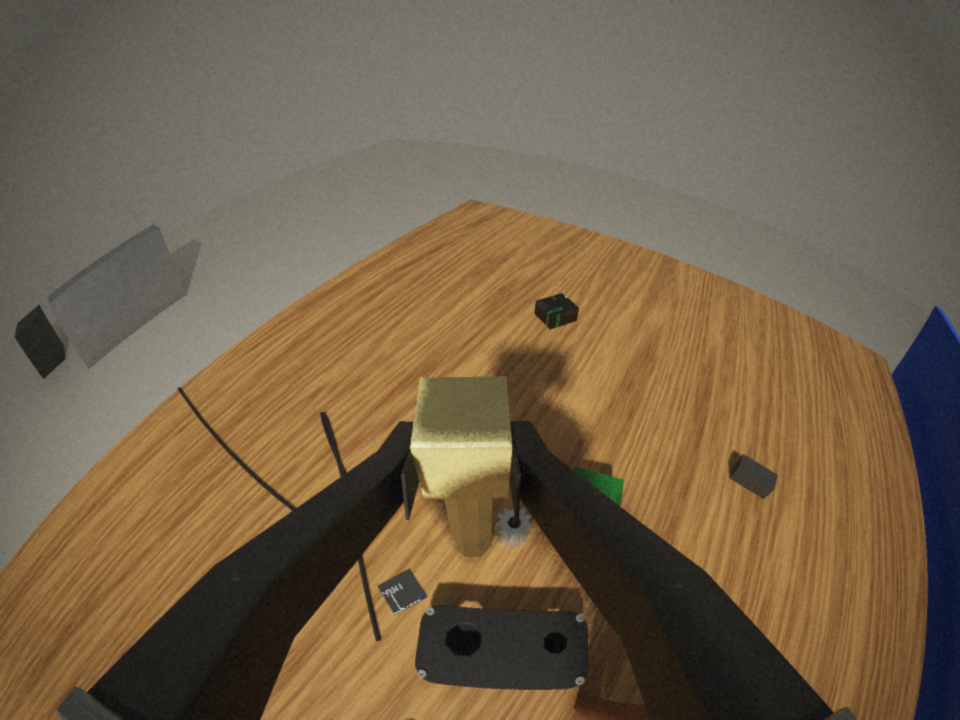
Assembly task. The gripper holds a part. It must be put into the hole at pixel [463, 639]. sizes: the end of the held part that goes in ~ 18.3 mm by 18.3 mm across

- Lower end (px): (472, 540)
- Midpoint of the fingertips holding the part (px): (465, 440)
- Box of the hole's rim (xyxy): [446, 623, 480, 655]
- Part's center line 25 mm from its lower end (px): (470, 519)
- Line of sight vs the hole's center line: 5.6°
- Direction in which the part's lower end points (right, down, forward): [0.02, 0.75, 0.66]
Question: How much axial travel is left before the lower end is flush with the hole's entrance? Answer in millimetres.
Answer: Hard to tell from nearly end-on: about 64 to 91 mm. A side view would settle it.
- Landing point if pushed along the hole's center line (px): (473, 576)
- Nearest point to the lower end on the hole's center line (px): (458, 625)
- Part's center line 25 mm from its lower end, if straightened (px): (471, 521)
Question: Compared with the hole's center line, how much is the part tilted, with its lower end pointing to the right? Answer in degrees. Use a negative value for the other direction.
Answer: 1.1
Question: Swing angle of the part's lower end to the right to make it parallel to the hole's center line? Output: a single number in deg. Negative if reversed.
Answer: -1.1
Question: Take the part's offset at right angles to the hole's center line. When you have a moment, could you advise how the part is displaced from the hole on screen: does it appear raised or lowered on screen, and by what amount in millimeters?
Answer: Raised, 43.7 mm
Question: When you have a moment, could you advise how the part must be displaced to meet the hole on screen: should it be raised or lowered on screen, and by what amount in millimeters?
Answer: Lowered, 43.7 mm
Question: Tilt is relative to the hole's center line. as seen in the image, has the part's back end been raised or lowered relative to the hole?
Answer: it's been raised.
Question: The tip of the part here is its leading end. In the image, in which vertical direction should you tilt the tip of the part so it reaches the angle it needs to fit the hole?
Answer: Up
